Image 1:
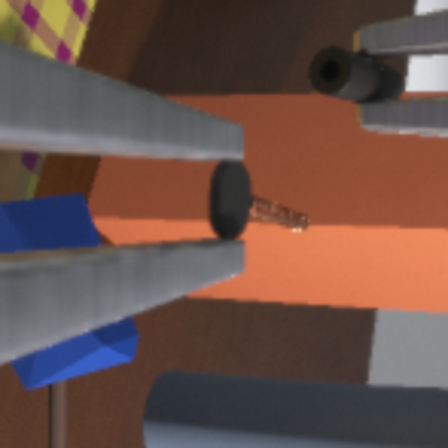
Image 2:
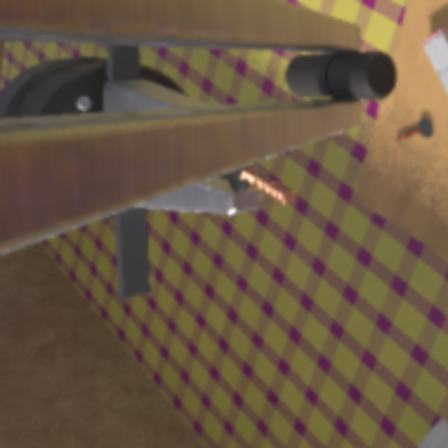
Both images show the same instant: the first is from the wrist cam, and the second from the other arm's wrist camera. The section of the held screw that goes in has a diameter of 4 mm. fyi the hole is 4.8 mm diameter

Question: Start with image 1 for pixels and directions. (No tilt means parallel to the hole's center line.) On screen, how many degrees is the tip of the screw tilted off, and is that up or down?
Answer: 10.6°, down
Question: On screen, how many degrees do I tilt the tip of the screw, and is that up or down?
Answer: 10.6°, up
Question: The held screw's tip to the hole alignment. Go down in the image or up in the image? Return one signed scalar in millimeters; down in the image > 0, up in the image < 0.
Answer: -32.8
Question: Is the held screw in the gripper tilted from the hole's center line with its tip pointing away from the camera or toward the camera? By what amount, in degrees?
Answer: Toward, 1.7°
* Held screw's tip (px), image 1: (302, 222)
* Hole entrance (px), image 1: (330, 70)
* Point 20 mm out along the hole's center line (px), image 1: (285, 57)
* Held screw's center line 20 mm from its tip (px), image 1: (252, 206)
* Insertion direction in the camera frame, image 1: [0.47, -0.04, 0.88]
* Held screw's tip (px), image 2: (289, 197)
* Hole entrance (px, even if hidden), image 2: (302, 75)
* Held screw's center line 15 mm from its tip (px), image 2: (260, 181)
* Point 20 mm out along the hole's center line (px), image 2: (261, 75)
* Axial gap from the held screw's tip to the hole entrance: 10.6 mm
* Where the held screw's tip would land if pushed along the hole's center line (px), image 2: (312, 203)
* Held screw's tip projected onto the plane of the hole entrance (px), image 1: (325, 221)
